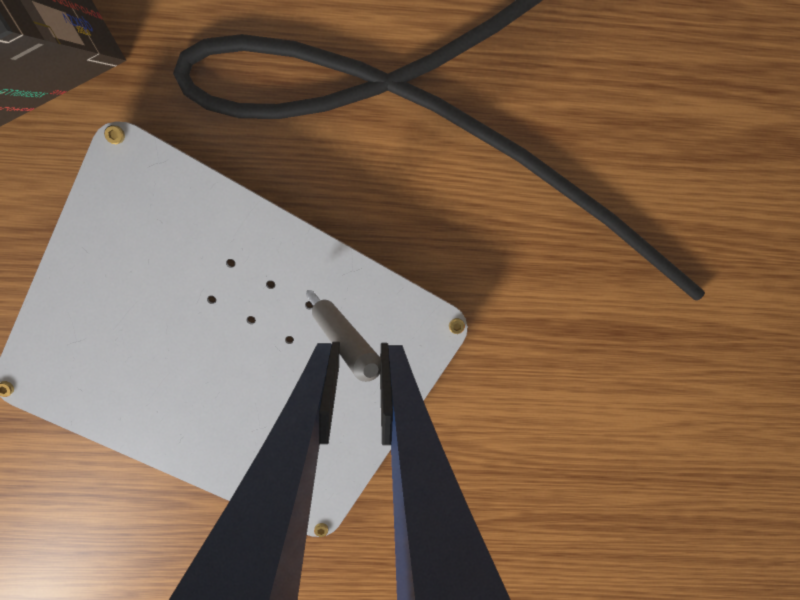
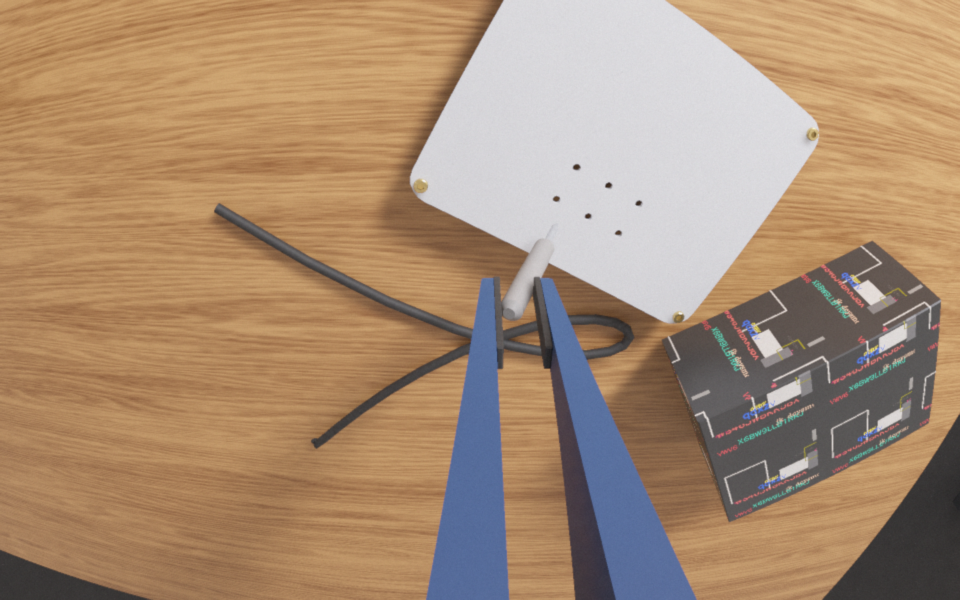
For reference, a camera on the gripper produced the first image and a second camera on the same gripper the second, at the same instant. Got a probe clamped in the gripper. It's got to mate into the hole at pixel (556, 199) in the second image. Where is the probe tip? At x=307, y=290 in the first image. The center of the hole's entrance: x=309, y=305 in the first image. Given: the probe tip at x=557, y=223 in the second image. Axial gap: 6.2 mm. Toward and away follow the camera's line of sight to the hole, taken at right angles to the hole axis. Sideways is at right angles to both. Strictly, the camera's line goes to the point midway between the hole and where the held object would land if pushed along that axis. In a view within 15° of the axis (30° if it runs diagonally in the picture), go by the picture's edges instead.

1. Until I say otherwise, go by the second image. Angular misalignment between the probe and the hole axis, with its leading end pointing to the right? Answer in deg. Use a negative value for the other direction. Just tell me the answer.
17.9
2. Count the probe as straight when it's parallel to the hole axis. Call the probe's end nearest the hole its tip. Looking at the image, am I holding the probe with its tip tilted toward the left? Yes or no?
No
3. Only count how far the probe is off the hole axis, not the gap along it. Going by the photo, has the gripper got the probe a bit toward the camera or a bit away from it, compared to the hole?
A bit away from the camera, 6.8 mm.
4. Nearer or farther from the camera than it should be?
farther
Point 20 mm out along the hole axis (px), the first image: x=302, y=325
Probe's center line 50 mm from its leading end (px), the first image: x=350, y=345
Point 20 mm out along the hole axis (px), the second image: x=563, y=219
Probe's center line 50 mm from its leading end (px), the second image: x=523, y=286
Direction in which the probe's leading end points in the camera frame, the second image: [0.32, -0.50, 0.81]
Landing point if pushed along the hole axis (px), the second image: x=555, y=217
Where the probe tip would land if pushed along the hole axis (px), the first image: x=309, y=285
